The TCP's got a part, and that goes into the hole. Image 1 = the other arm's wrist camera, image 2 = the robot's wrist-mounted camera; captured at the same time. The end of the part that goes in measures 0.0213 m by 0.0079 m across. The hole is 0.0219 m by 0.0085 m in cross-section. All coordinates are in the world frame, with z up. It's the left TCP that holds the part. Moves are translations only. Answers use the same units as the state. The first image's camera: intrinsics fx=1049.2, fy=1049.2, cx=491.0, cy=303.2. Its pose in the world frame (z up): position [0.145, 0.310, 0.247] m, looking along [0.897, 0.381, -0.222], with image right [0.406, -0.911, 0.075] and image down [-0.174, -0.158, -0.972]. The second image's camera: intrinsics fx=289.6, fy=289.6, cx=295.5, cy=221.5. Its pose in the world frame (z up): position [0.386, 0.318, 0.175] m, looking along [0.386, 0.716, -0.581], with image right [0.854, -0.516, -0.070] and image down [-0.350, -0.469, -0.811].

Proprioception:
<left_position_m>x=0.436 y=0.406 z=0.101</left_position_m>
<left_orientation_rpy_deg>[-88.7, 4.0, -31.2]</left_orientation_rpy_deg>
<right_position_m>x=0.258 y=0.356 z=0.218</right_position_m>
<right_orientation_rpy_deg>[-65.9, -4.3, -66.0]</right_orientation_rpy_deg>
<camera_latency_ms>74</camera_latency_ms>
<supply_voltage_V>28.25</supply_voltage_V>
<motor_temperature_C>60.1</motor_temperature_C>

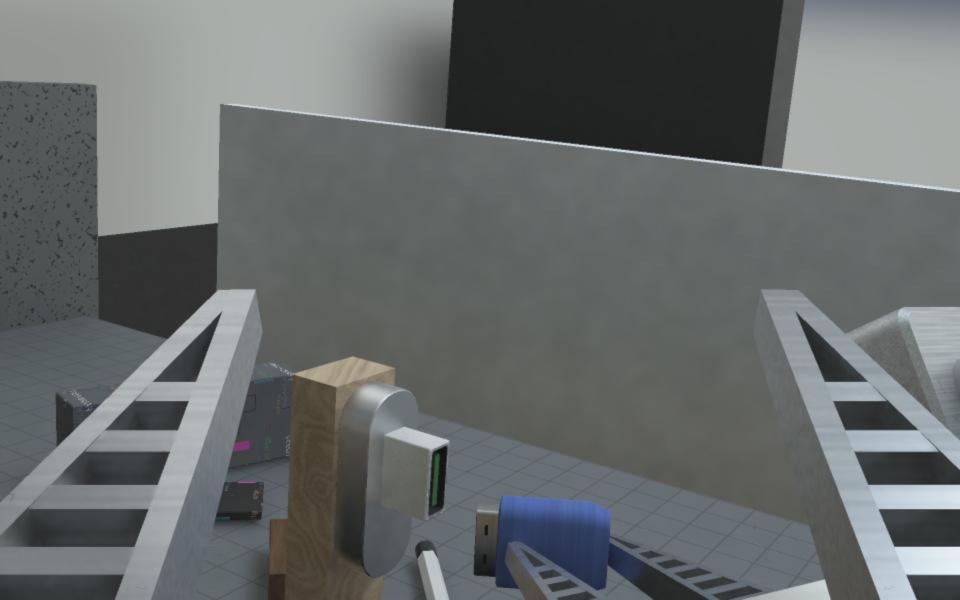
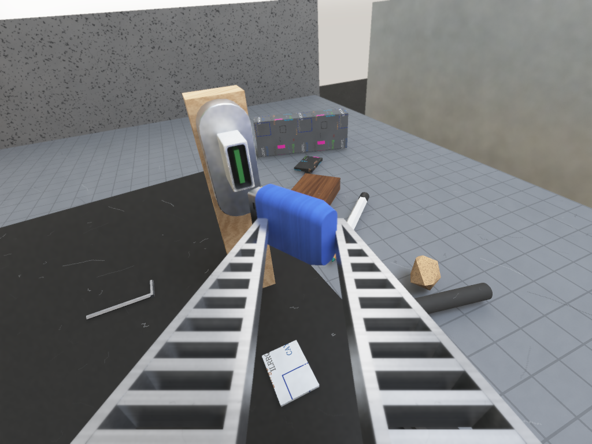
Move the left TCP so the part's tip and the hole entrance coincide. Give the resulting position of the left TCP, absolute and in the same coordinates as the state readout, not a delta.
x=0.437 y=0.421 z=0.117
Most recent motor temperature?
60.1 C
